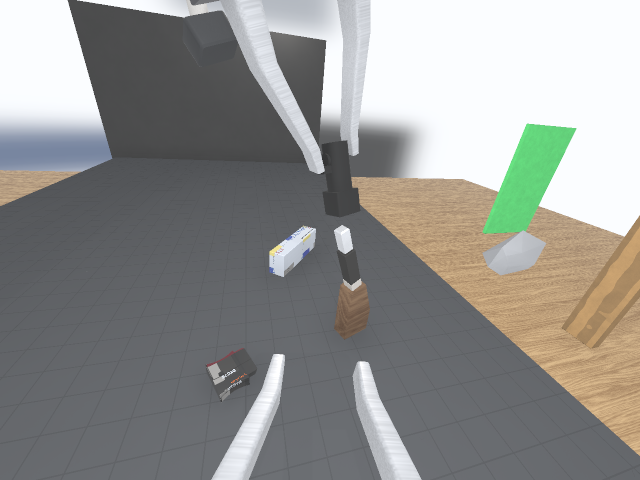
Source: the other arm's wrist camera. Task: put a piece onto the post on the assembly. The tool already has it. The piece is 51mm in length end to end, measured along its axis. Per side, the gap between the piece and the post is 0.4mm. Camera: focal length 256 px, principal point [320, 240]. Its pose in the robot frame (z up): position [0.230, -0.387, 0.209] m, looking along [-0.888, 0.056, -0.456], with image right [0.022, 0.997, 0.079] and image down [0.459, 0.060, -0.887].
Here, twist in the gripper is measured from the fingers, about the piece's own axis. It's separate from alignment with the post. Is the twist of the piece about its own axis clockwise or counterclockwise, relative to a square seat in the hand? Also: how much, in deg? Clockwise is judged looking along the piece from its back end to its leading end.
counterclockwise, 2°

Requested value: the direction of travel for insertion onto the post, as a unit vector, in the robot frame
[-0.20, 0.29, -0.94]

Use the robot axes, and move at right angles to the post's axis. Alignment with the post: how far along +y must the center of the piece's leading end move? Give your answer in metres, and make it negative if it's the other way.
-0.0032

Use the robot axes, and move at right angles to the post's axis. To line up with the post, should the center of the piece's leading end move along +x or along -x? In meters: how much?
+x, 0.0014 m

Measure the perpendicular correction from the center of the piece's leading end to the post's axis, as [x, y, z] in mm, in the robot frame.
[1.4, -3.2, -1.3]

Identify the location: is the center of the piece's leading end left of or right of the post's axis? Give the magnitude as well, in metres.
right, 0.0034 m

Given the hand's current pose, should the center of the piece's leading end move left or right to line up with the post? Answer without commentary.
left

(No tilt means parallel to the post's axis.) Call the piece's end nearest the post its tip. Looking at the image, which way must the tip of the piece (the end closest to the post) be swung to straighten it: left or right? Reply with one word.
right

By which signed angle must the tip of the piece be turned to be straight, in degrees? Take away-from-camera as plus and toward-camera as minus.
+20°

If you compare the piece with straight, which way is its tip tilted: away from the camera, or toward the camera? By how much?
Toward the camera, 20 degrees

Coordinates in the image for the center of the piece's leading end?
[342, 212]

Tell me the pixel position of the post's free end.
[341, 228]

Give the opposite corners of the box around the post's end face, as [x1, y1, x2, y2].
[335, 225, 347, 232]

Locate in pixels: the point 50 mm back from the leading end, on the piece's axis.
[334, 143]

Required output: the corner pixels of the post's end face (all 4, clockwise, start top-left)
[335, 229], [341, 225], [347, 228], [340, 232]

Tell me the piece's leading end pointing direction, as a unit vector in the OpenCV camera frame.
[0.15, 0.94, 0.31]

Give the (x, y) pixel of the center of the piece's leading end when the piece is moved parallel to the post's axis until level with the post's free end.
[345, 226]

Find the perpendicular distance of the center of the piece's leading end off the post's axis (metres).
0.0037 m
